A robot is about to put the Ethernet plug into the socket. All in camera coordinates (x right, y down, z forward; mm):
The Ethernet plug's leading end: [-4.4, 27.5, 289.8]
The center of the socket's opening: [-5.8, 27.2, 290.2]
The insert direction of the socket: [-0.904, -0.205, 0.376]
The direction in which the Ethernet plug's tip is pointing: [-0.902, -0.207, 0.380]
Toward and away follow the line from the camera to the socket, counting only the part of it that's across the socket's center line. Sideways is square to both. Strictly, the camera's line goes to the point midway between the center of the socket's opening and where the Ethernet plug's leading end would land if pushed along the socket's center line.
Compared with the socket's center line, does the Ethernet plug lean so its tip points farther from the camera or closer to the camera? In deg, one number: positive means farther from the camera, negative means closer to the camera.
0
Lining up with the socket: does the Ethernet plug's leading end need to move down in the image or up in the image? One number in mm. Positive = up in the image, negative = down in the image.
-0.1
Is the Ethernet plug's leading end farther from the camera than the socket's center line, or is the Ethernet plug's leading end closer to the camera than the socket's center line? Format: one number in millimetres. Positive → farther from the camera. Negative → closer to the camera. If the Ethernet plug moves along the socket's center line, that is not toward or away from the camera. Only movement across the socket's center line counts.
0.1
